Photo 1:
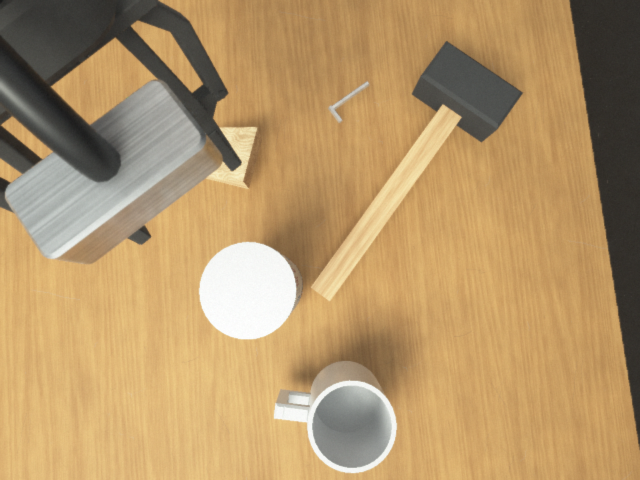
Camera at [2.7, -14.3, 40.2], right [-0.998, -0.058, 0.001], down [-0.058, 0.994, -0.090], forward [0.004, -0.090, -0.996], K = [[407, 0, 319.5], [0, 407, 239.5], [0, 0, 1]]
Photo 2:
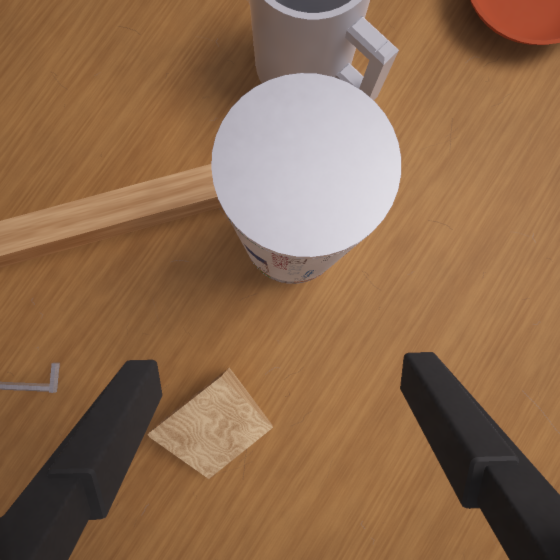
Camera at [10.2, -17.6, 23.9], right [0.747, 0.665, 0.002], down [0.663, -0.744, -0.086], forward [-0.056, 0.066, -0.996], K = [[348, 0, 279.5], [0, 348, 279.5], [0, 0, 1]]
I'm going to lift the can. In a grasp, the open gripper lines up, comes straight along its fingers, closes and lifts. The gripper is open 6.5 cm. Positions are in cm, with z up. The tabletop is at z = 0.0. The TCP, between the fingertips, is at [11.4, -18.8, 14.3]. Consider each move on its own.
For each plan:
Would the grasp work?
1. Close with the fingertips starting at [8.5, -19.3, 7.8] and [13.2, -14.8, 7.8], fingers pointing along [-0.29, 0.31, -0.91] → No
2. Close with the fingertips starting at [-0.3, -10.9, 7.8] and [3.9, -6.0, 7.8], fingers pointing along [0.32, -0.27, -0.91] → No
